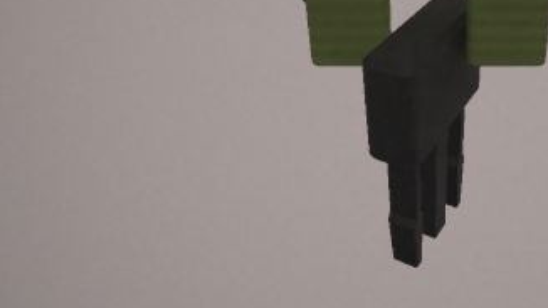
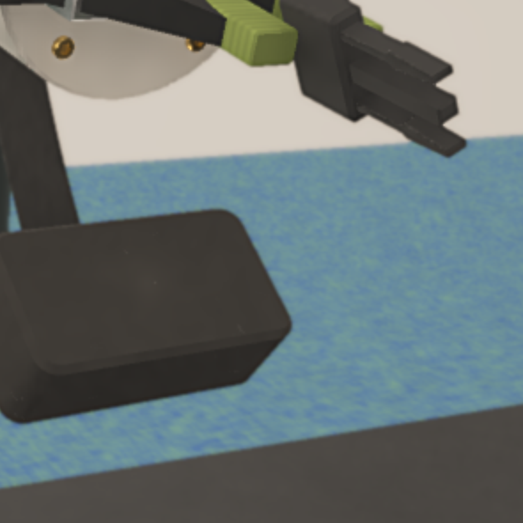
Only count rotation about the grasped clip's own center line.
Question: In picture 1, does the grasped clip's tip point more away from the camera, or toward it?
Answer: Away
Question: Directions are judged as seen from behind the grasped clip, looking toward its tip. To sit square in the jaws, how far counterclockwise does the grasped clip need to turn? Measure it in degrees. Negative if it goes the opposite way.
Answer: 27
